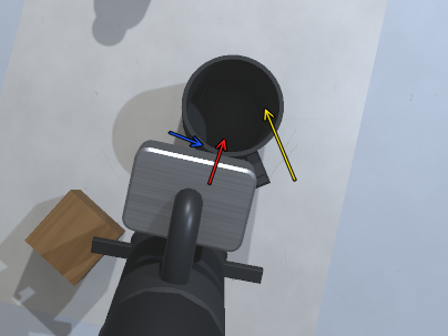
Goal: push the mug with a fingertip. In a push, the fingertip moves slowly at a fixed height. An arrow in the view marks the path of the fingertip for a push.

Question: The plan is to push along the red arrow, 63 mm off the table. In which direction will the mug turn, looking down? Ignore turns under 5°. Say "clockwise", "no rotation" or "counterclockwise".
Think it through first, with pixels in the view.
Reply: The push goes from [209, 183] to [224, 140].
In the view, it goes mostly up.
The center of mass is at [230, 119].
The push's line passes through the center of mass.
Pushing up, through the center of mass, slides it with almost no turn.
Answer: no rotation
